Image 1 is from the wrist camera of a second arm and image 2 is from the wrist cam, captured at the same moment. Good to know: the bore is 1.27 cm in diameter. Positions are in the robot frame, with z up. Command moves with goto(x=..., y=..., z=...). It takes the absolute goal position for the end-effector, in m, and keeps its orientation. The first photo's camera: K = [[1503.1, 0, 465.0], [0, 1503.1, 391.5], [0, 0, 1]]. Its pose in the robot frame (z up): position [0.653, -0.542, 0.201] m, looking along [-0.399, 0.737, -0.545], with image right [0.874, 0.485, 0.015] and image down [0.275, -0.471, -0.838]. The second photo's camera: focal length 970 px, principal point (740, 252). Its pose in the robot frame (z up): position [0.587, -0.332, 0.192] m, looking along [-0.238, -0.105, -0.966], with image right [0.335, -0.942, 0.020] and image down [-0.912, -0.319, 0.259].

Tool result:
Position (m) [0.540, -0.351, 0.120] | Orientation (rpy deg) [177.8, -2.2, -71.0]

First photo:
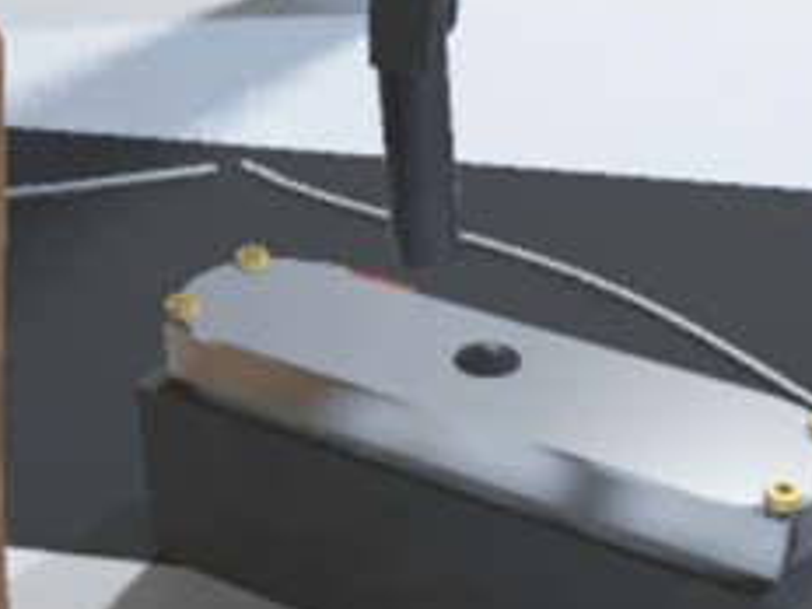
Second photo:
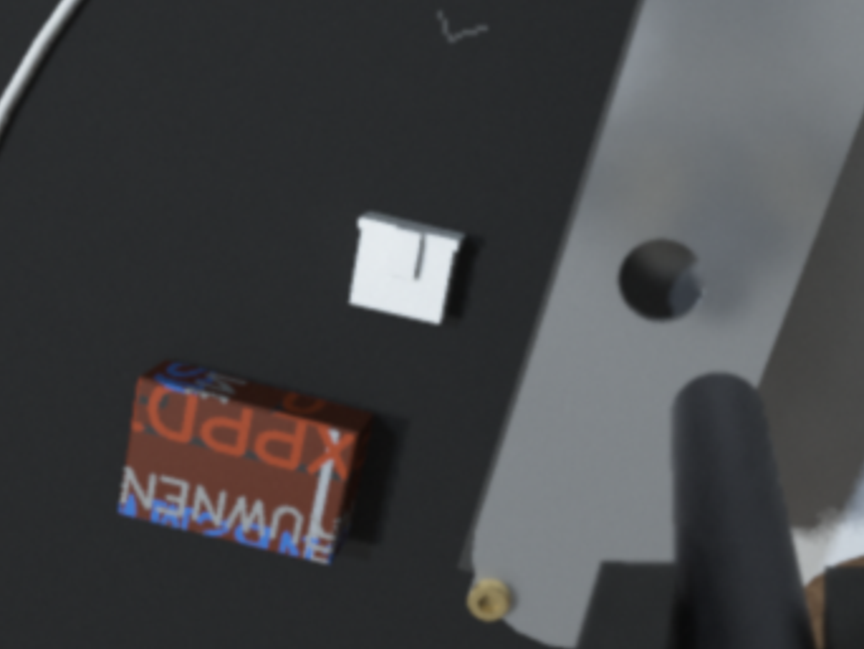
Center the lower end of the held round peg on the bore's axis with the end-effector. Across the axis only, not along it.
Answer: goto(x=0.546, y=-0.340, z=0.120)
